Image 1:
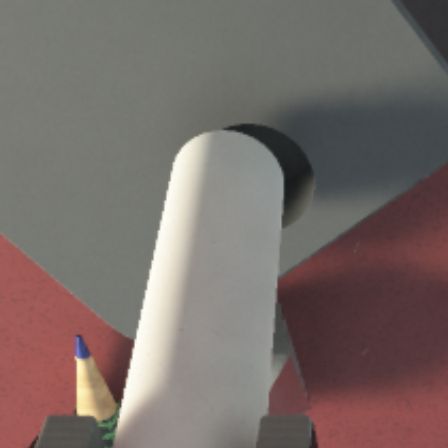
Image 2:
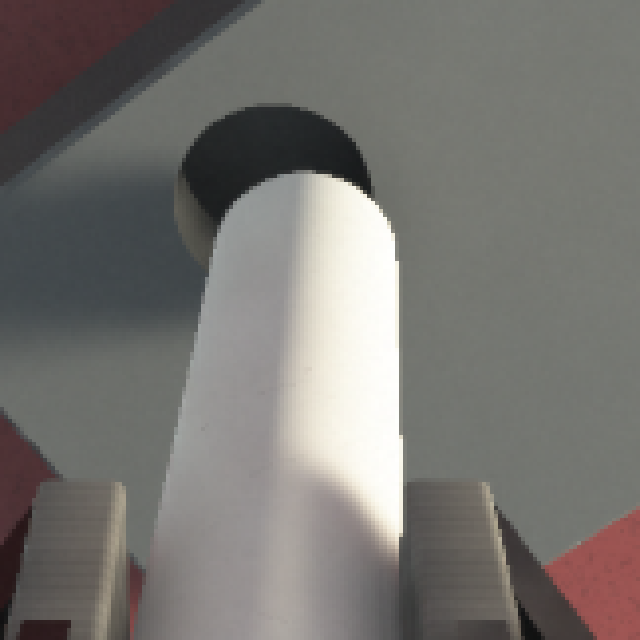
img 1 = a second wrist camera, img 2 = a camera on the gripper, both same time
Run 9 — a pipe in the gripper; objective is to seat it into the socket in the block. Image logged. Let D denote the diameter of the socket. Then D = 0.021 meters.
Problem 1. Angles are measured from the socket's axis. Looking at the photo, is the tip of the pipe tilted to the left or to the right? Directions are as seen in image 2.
To the right.
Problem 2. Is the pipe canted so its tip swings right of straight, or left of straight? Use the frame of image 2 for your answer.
Right
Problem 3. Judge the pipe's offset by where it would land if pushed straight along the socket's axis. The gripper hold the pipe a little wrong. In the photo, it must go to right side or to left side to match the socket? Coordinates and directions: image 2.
Left side
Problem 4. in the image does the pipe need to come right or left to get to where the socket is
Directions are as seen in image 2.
left
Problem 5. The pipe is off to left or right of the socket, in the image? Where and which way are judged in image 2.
Right
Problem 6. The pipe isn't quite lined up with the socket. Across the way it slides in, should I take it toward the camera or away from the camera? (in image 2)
toward
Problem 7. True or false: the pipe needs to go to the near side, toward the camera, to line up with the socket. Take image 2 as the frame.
True
